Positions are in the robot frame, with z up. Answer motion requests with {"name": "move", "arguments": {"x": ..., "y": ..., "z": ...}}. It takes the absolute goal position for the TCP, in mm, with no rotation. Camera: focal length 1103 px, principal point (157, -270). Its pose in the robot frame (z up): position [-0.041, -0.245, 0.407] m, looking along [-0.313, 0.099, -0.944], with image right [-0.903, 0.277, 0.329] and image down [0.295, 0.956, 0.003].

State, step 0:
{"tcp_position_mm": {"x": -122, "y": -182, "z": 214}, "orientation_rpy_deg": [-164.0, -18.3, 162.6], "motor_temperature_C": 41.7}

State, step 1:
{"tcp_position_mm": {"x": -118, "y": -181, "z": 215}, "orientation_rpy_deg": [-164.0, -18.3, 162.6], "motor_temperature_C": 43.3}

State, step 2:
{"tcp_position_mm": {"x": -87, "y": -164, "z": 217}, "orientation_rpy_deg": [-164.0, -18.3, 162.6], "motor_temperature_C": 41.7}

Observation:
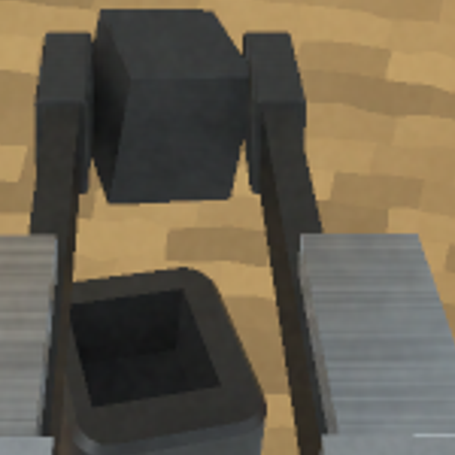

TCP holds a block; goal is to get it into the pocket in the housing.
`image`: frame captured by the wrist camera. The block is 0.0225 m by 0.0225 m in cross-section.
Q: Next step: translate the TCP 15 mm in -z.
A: {"name": "move", "arguments": {"x": -87, "y": -164, "z": 202}}
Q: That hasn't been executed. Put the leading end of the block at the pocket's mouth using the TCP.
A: {"name": "move", "arguments": {"x": -76, "y": -131, "z": 214}}
